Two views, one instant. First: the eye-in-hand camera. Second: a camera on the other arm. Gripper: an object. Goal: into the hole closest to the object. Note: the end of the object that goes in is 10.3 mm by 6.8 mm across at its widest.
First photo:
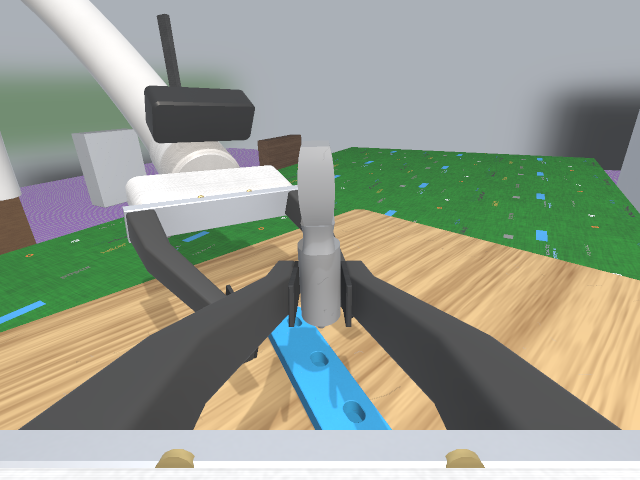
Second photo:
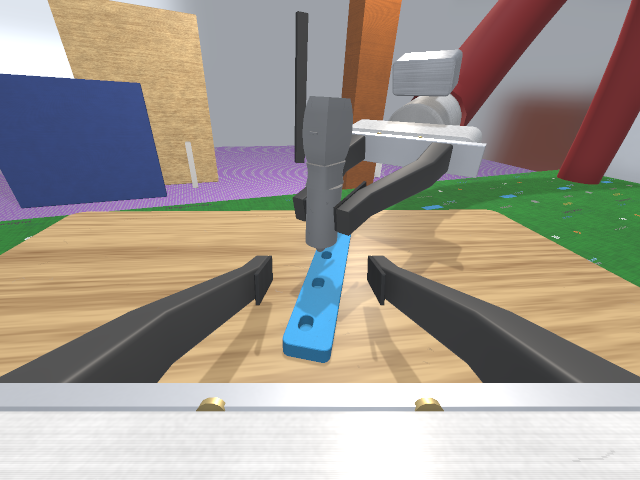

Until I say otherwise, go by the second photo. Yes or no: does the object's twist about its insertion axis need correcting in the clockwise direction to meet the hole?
No
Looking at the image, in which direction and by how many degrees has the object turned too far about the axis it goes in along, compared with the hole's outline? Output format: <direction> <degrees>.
clockwise 25
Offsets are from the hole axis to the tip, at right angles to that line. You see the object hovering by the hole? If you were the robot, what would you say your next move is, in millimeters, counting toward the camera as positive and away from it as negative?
+4 mm
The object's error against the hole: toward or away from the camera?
Away
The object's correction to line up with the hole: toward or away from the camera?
Toward
